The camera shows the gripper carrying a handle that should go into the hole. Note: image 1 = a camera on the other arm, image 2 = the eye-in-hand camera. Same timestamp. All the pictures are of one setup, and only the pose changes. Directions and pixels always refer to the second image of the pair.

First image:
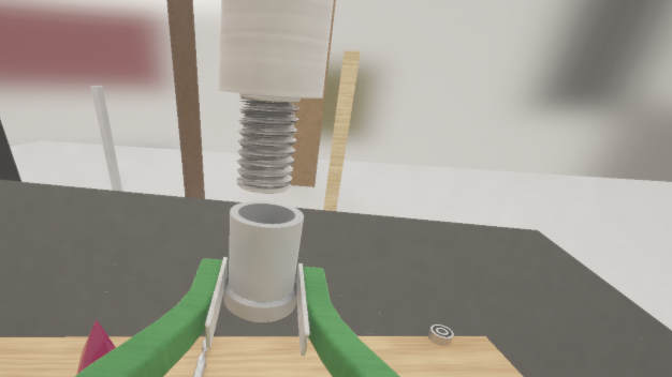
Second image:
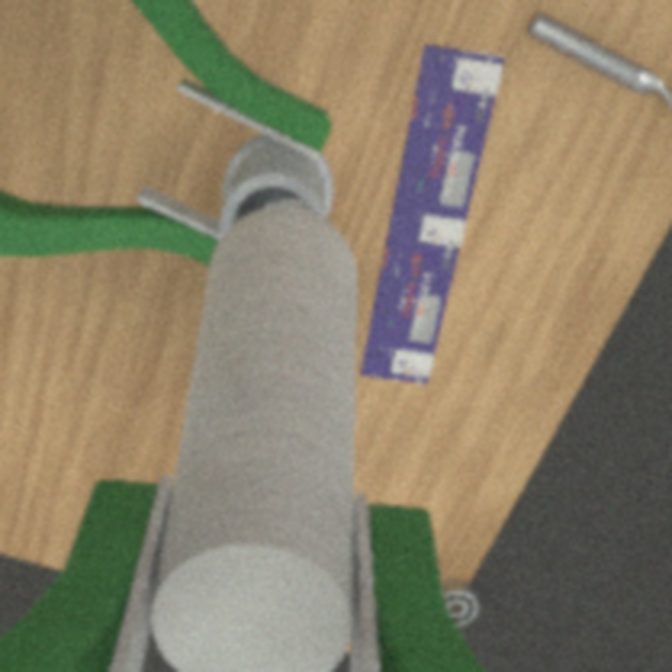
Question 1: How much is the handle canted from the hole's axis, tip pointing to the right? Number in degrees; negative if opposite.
0
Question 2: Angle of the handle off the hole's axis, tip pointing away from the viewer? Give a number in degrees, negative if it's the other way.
0
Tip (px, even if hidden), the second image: (287,238)
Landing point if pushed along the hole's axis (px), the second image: (288,226)
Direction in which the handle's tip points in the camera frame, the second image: [0.03, -0.56, 0.83]

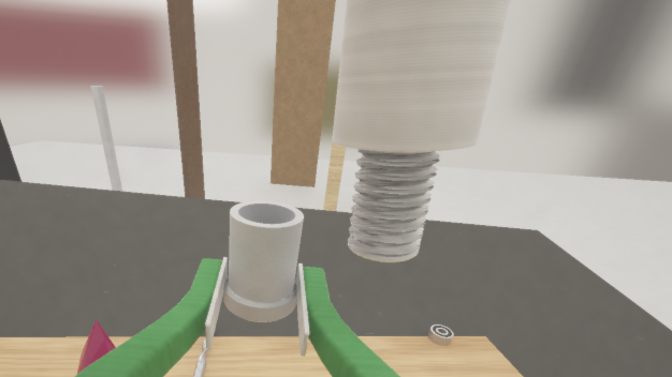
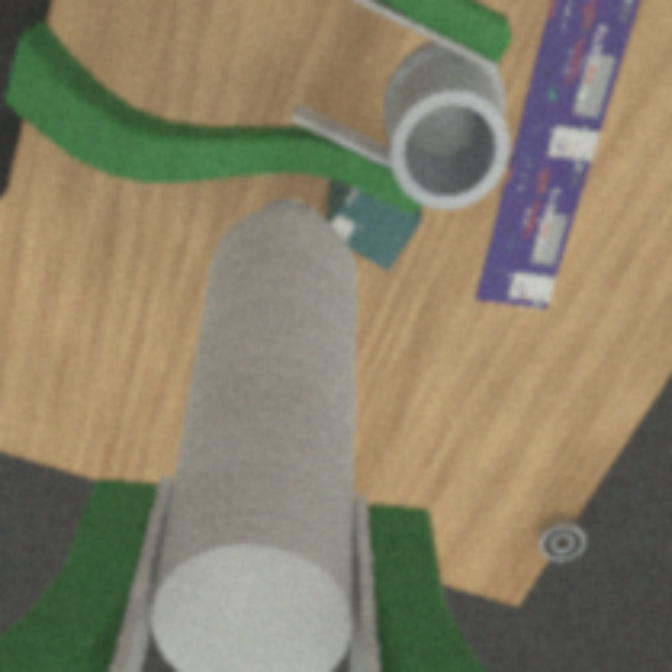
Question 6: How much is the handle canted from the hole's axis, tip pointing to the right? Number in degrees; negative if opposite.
-3
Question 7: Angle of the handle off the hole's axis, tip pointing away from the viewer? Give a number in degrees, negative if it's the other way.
+5
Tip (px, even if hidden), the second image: (287,238)
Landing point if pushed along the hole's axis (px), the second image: (287,234)
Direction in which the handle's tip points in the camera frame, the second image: [0.03, -0.56, 0.83]

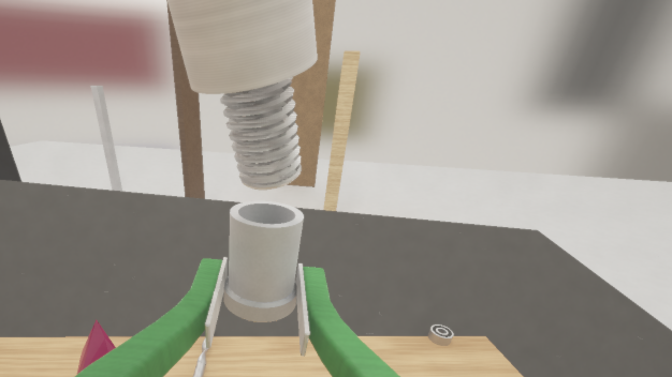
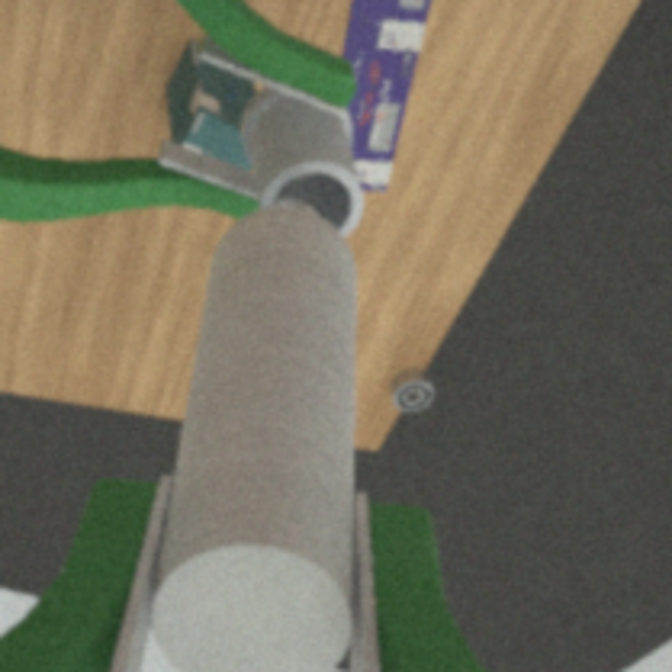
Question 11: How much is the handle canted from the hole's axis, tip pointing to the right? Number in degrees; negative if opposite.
+4
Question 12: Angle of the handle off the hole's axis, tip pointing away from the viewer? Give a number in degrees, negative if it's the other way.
+20
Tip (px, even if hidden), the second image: (287,238)
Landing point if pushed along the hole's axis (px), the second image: (280,198)
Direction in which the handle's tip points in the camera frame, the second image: [0.03, -0.56, 0.83]

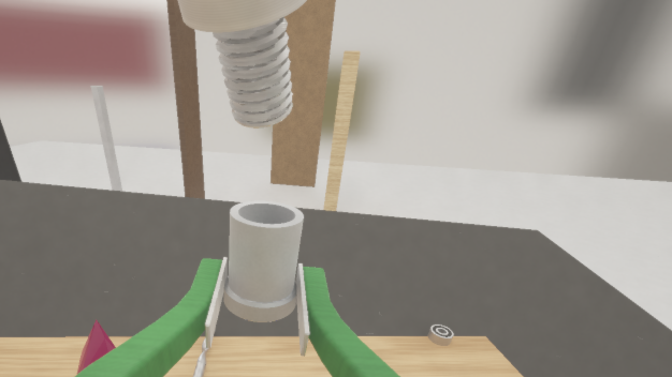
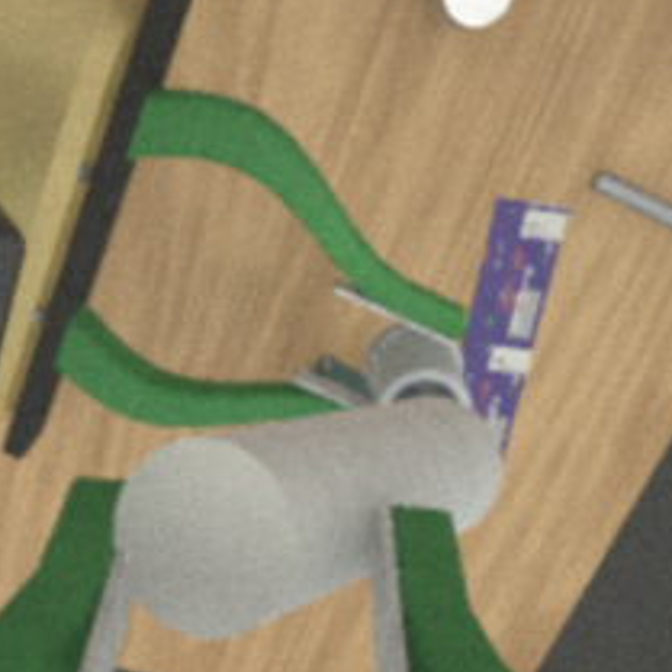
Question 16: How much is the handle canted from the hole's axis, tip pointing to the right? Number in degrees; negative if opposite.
+13
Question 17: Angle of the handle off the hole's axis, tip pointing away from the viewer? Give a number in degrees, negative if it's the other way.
+28
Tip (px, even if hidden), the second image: (457,459)
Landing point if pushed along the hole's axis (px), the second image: (442,406)
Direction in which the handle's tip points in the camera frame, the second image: [0.37, -0.12, 0.92]

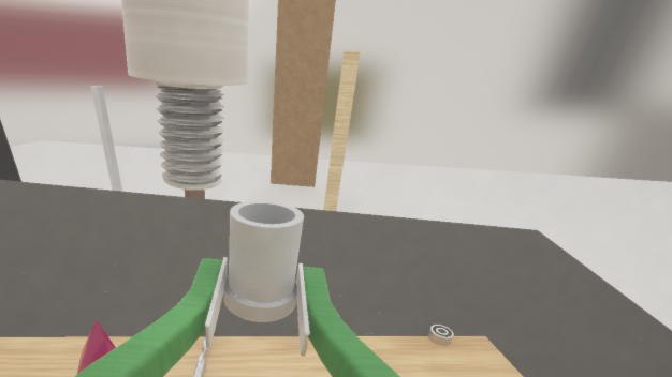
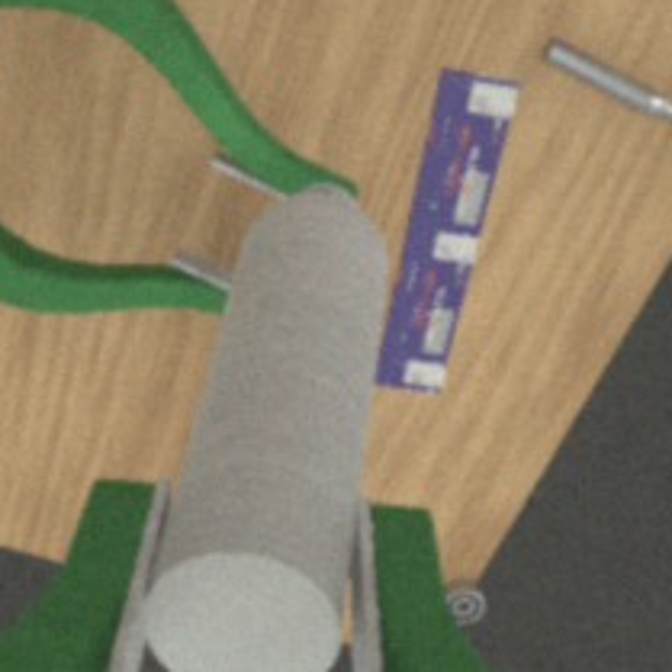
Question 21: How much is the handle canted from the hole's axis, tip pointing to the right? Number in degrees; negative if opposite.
+4
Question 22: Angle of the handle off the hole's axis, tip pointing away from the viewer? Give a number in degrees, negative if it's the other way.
0
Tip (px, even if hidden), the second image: (322,222)
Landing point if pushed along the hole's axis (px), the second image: (322,206)
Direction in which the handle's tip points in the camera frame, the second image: [0.10, -0.58, 0.81]
